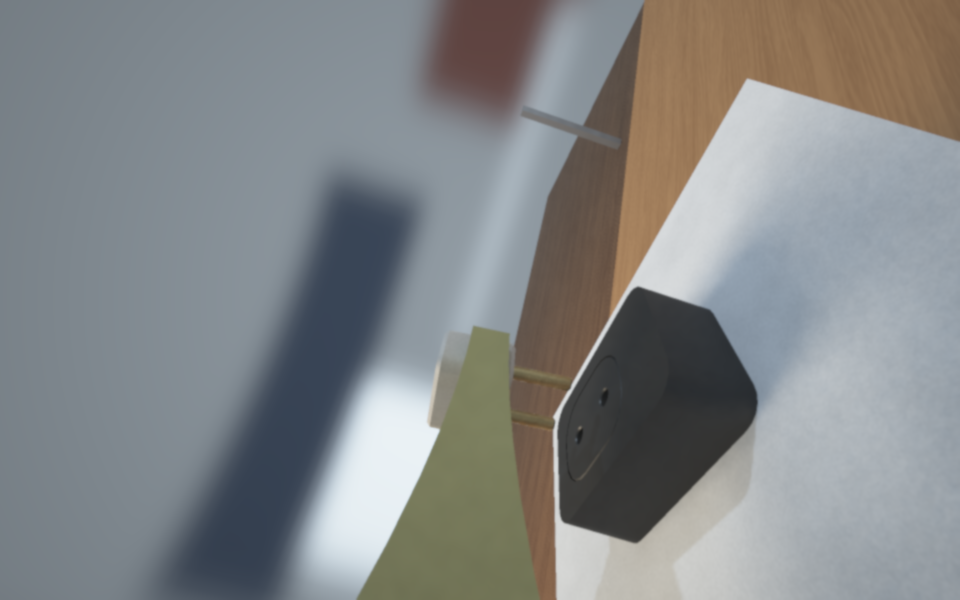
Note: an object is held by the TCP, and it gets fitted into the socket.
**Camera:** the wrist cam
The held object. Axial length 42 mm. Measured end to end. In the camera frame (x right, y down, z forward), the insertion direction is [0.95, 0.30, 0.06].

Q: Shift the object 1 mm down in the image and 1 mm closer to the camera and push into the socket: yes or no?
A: No. Tilt the object's rear end 5° up in the image and 3° closer to the camera, pivoting on its tip. Then make that move, and push it straight in.
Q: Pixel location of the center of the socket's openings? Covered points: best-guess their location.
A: (590, 417)
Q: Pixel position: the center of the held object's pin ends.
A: (561, 405)
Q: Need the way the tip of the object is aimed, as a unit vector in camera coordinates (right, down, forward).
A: [0.98, 0.21, 0.02]
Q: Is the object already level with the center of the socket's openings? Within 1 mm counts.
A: No
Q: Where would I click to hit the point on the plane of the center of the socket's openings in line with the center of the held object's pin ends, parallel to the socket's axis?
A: (590, 414)
